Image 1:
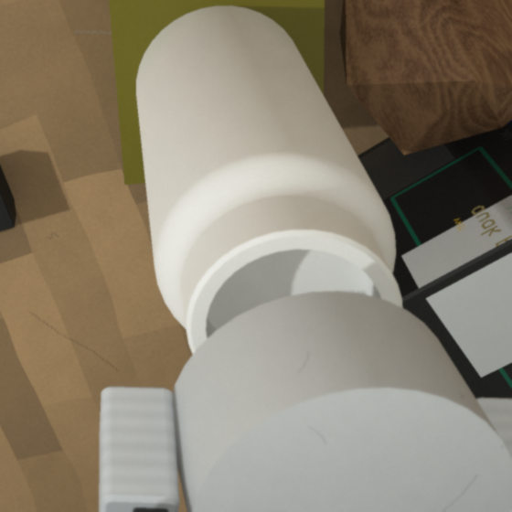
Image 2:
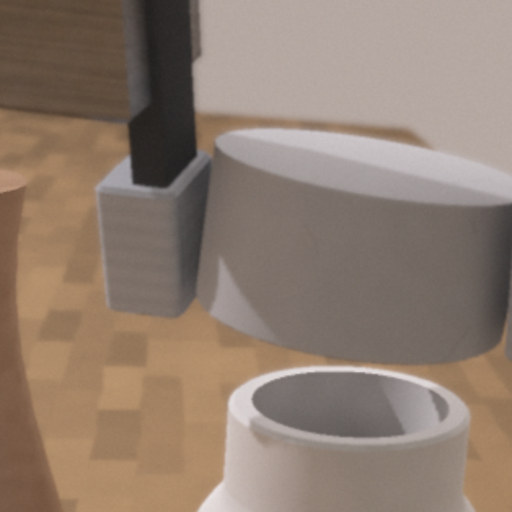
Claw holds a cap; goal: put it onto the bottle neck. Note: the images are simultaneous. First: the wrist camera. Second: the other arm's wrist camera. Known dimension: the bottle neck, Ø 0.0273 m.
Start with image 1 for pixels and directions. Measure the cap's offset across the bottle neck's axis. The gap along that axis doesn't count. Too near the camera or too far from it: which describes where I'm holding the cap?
Too far from it.
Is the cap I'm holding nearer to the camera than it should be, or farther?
It's farther than it should be.
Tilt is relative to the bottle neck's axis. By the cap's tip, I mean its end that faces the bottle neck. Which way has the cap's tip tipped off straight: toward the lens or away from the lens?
Toward the lens, by 3°.
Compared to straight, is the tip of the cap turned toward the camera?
Yes
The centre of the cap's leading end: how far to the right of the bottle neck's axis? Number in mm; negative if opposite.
-1
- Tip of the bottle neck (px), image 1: [294, 324]
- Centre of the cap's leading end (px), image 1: [309, 406]
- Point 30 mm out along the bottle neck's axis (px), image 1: [349, 499]
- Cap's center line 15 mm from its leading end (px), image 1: [347, 503]
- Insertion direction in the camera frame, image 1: [0.05, -0.43, 0.90]
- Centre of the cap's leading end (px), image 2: [353, 311]
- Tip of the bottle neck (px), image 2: [352, 402]
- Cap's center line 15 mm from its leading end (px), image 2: [374, 178]
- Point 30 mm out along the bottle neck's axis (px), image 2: [373, 142]
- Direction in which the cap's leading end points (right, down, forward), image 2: [-0.19, 0.95, 0.23]
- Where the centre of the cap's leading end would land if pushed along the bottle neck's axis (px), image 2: [344, 411]
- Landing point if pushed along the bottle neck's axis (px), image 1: [291, 347]
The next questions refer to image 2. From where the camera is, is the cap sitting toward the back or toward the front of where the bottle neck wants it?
front
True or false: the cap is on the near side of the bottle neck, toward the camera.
True
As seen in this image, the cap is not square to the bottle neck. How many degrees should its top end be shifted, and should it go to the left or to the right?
4 degrees, to the left
